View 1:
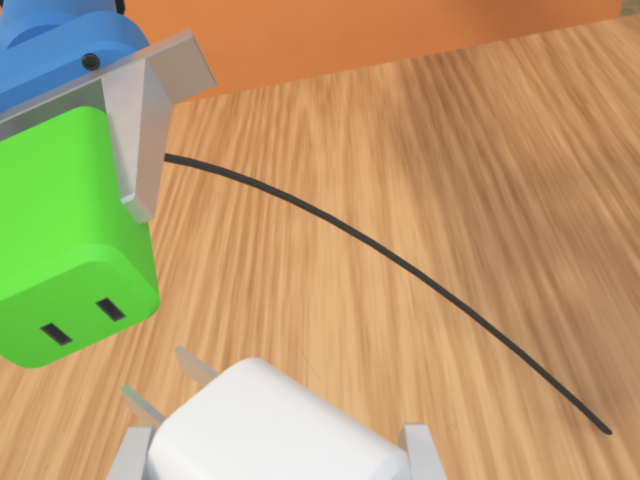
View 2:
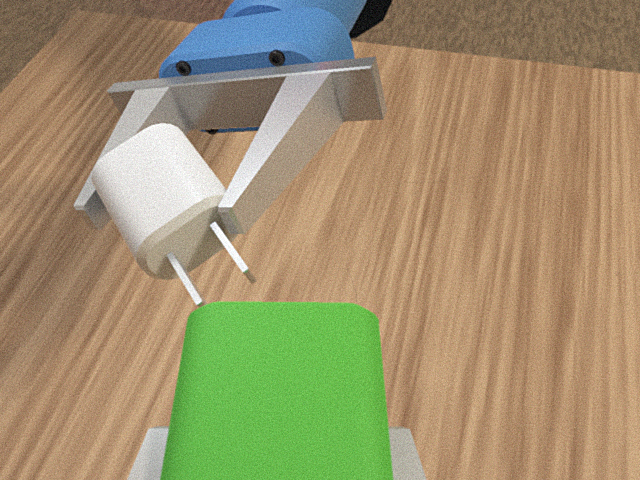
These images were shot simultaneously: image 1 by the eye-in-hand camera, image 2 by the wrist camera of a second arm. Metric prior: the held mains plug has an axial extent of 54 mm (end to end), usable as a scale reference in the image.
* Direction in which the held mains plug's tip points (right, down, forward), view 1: [-0.75, -0.32, 0.58]
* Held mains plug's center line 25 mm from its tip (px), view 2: (183, 225)

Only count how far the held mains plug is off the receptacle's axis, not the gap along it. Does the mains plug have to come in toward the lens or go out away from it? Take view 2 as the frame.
in

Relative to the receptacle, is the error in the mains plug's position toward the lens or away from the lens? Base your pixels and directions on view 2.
Away from the lens
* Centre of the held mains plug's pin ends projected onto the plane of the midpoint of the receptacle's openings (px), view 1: (146, 314)
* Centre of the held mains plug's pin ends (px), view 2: (228, 293)
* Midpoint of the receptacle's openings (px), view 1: (83, 322)

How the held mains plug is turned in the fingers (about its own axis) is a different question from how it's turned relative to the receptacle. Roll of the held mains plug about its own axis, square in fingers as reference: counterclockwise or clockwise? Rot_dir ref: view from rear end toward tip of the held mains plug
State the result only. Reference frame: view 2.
Counterclockwise

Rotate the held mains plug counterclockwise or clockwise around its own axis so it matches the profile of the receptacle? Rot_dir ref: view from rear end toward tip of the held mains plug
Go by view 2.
Counterclockwise

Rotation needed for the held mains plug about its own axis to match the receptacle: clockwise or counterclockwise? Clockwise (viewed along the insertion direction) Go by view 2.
Counterclockwise
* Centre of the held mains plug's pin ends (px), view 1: (153, 375)
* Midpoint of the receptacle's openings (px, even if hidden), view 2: (273, 342)

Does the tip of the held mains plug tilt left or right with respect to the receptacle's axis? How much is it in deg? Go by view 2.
Right, 33 degrees

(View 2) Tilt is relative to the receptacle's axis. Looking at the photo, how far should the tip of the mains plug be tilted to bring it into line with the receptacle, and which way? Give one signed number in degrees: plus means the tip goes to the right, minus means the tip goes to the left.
-33°
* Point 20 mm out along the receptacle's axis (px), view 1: (86, 402)
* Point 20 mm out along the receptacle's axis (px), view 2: (277, 266)
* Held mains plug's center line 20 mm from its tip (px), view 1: (217, 426)
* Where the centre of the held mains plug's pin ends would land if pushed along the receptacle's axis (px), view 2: (220, 356)

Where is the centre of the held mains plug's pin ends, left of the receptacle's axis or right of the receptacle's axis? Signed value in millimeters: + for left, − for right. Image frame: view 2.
11

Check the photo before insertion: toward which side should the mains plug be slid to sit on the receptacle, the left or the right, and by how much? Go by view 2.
The right, 11 mm

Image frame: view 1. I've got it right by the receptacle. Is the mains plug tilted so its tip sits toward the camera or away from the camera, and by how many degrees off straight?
Tip away from the camera, 17°
